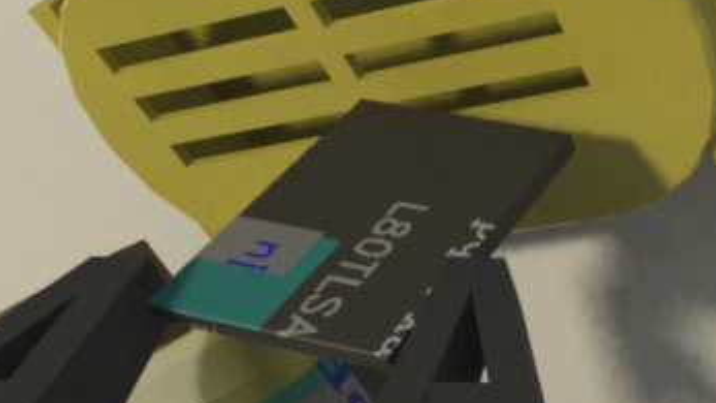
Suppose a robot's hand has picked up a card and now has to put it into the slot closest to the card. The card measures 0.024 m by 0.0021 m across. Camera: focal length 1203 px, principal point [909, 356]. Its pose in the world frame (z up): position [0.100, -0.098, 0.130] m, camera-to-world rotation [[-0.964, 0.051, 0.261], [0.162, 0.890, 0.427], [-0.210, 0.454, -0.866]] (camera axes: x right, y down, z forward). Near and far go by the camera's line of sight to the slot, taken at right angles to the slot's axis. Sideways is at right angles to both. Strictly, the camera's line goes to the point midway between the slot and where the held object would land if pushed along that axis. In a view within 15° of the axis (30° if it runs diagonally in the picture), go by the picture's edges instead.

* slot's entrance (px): [481, 98]
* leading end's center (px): [468, 123]
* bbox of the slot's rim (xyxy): [374, 65, 593, 129]
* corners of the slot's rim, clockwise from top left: [374, 105], [580, 65], [593, 91], [390, 129]
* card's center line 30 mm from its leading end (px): [282, 322]
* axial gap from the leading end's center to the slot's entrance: 4.0 mm
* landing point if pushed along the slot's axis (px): [484, 102]
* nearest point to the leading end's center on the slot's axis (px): [466, 119]
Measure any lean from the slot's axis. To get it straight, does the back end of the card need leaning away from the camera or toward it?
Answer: Toward the camera
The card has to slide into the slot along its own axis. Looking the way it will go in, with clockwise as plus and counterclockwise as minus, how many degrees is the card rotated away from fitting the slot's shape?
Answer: +15°
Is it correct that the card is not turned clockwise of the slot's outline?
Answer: No
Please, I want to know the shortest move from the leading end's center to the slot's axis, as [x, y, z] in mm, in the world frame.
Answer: [0.0, -0.4, 0.1]
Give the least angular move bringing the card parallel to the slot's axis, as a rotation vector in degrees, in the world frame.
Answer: [1, -8, 2]
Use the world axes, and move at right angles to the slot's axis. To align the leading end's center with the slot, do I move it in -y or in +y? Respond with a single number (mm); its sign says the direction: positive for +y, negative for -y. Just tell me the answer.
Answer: -0.4
